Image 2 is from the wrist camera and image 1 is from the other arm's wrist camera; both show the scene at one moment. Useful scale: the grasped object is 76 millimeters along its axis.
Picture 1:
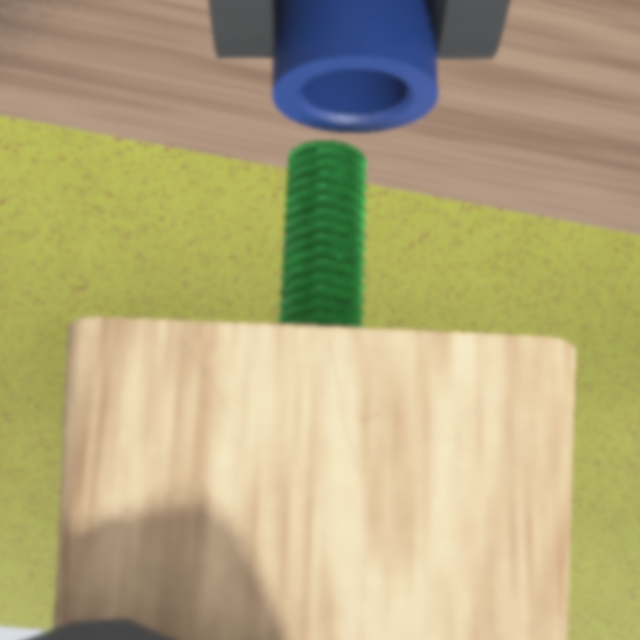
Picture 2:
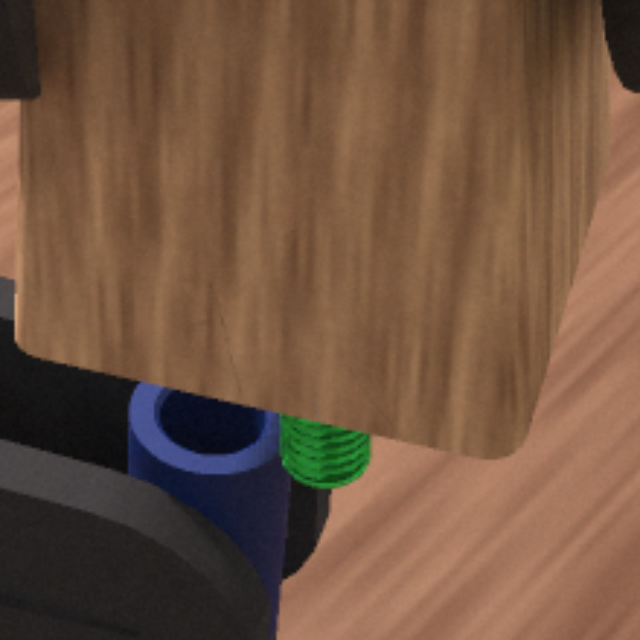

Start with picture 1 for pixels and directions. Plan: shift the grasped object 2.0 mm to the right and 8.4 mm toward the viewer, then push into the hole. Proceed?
Not yet. Swing the grasped object's back end 4 deg away from the viewer, pivoting on its leading end. Then make that move, and slide it straight in.
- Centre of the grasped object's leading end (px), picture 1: [327, 157]
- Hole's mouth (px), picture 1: [355, 96]
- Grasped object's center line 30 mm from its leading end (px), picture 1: [311, 588]
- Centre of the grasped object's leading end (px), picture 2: [325, 457]
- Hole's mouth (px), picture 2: [213, 412]
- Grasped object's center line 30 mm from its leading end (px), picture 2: [328, 91]
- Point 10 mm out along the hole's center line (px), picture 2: [219, 301]
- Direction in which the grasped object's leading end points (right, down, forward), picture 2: [0.02, 0.81, 0.59]
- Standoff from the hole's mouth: 0.6 mm
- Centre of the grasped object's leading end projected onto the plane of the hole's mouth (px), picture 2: [324, 463]
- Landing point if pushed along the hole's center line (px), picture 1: [327, 150]
